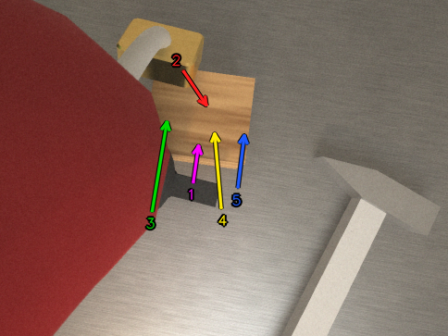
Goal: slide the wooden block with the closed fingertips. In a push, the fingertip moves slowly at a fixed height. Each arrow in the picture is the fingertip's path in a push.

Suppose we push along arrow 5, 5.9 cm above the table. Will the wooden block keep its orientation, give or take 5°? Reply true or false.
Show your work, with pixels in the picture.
The push goes from (238, 187) to (244, 135).
In the picture, it goes mostly up.
The center of mass is at (200, 122). Projected to the push's height, it's at (199, 118).
The push's line passes right of the center of mass.
Pushing up, right of the center of mass, turns it counterclockwise.
Answer: false
